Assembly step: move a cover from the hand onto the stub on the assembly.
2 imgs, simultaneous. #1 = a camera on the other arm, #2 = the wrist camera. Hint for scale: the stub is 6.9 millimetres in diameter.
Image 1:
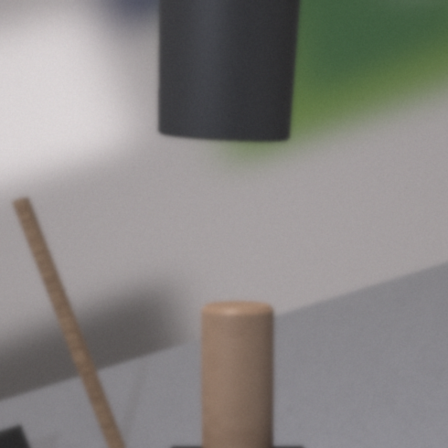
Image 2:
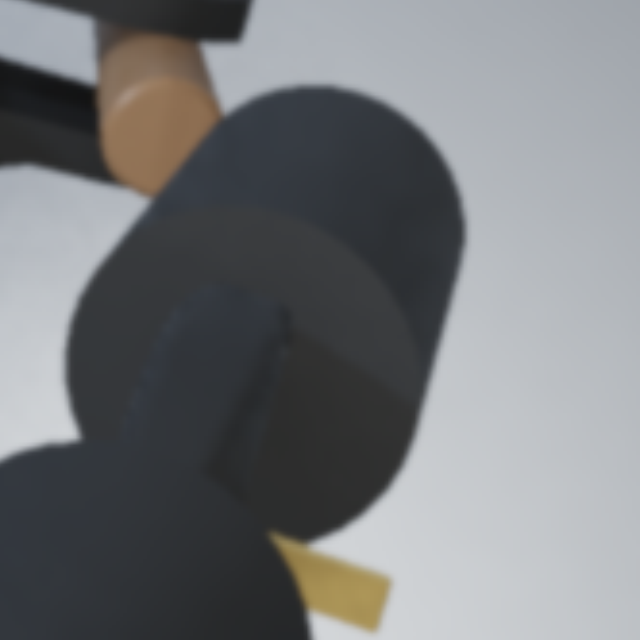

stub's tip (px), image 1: (237, 304)
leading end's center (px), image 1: (224, 136)
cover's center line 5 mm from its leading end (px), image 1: (226, 85)
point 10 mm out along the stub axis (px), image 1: (237, 196)
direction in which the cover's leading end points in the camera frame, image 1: [-0.05, 0.96, 0.29]
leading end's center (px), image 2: (319, 223)
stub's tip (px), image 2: (165, 141)
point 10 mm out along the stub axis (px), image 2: (174, 185)
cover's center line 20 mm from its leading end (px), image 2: (257, 344)
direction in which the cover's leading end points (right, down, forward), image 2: [0.32, -0.13, 0.94]
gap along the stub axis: 16.4 mm
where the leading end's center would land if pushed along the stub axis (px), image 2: (286, 146)
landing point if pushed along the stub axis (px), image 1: (224, 297)
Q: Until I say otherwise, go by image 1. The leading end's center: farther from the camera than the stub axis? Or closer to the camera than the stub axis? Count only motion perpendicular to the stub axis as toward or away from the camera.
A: farther
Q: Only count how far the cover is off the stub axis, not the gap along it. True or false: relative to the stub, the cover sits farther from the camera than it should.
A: True
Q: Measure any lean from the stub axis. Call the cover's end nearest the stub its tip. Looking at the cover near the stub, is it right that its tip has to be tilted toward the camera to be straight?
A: Yes
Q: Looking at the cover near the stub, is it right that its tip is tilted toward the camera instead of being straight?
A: No
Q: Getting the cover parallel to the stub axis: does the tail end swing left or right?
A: left
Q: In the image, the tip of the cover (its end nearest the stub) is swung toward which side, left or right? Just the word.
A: left
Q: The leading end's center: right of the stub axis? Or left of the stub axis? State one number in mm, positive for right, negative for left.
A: -1.3
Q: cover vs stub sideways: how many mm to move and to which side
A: 1.3 mm, right
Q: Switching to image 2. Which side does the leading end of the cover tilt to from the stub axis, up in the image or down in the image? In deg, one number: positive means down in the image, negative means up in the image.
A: 0
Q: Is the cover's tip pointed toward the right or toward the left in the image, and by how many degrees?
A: Toward the right, 13°
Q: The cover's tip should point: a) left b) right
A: a
